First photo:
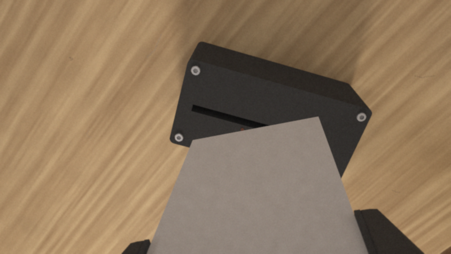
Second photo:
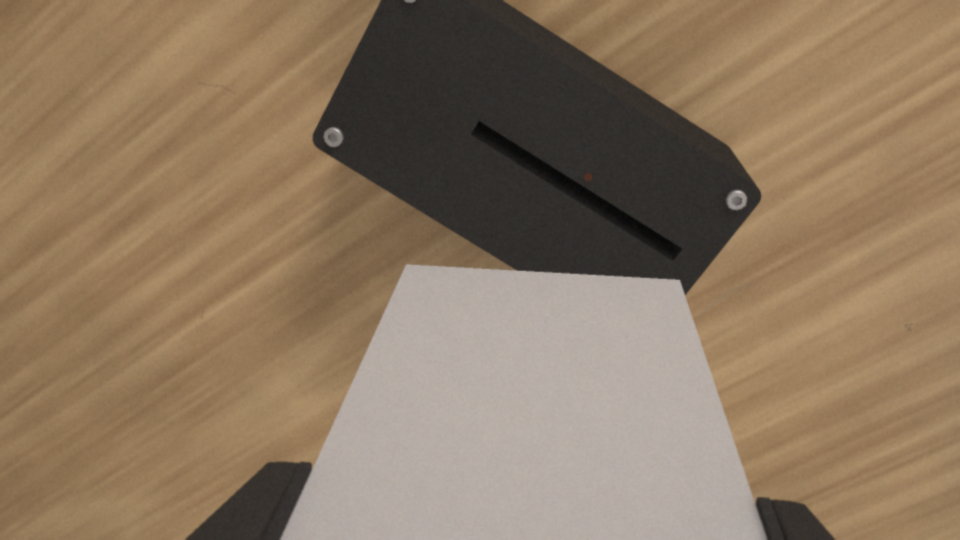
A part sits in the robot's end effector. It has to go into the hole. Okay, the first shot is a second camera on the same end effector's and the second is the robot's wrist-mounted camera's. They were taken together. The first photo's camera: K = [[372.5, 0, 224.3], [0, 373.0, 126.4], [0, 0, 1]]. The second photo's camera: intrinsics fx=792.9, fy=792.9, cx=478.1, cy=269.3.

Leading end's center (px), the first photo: [254, 130]
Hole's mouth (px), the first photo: [244, 122]
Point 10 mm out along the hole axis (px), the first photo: [244, 129]
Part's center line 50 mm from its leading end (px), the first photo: [251, 186]
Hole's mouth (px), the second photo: [577, 192]
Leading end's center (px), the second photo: [540, 276]
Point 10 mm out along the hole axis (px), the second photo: [576, 202]
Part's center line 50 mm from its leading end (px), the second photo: [534, 393]
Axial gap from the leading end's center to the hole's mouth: 36.5 mm
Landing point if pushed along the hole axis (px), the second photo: [549, 226]
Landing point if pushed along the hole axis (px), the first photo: [252, 103]

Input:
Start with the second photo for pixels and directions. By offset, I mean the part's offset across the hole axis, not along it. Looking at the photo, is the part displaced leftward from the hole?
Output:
Yes

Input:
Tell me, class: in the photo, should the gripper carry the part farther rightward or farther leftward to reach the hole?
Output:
It should carry it farther rightward.

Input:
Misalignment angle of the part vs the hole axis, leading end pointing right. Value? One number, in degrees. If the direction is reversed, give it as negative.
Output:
-2

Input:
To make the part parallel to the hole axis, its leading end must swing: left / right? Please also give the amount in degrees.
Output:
Right, 2°

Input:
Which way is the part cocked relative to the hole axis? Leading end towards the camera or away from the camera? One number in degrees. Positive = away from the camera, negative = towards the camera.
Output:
-2

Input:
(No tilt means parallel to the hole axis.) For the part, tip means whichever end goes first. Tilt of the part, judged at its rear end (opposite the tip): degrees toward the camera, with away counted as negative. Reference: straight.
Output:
-2°

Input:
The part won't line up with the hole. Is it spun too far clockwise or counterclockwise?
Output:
It's spun 29° too far counterclockwise.

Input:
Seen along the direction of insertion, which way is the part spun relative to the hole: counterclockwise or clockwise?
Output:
It's spun counterclockwise.

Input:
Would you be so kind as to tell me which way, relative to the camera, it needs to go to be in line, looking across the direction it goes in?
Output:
Toward the camera

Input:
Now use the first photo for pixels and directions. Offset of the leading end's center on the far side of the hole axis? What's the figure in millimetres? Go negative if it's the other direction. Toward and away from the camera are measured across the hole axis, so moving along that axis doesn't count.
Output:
-11.3

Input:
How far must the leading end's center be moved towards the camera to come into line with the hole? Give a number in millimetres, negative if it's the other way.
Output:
-11.3

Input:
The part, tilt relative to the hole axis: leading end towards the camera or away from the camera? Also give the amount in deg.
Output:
Away, 1°
